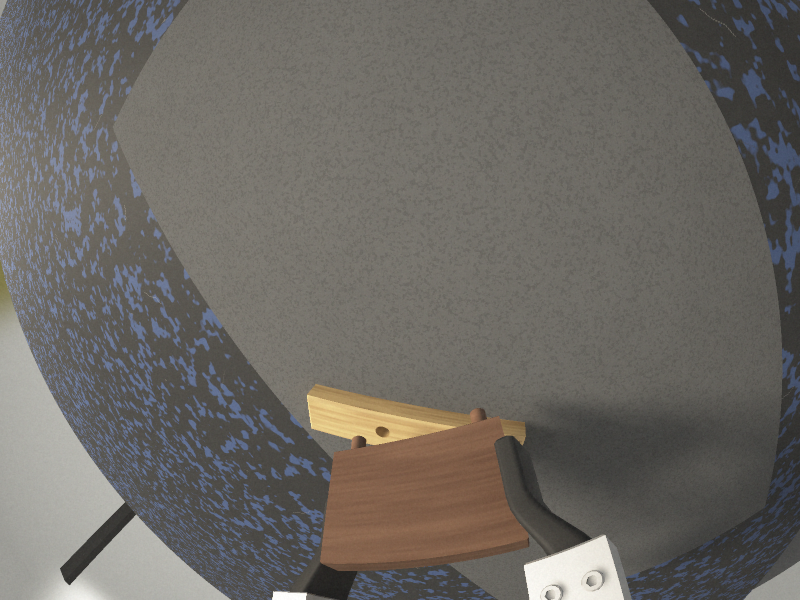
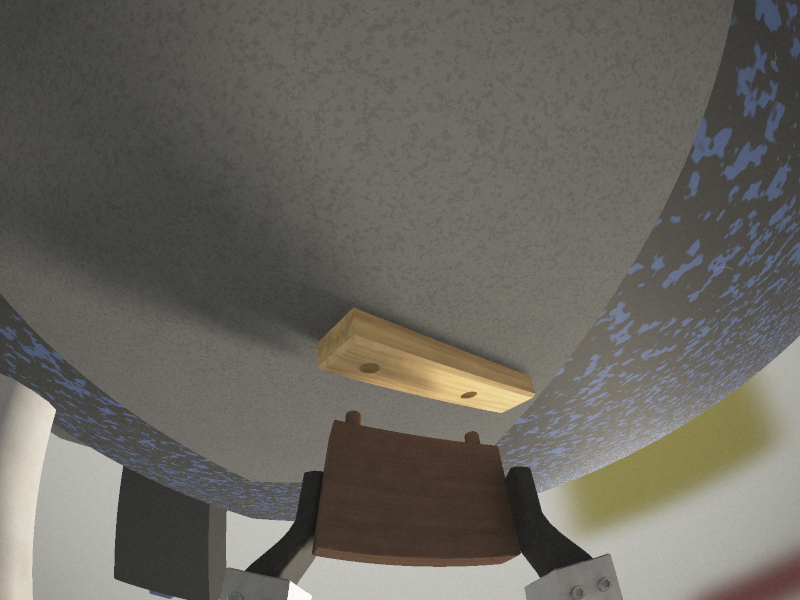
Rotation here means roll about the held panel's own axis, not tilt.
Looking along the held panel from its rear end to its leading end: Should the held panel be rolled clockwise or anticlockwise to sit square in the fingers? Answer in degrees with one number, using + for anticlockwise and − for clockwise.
17
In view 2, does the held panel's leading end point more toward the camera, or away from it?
away
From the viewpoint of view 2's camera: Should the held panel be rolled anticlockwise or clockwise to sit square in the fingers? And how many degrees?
17 deg anticlockwise
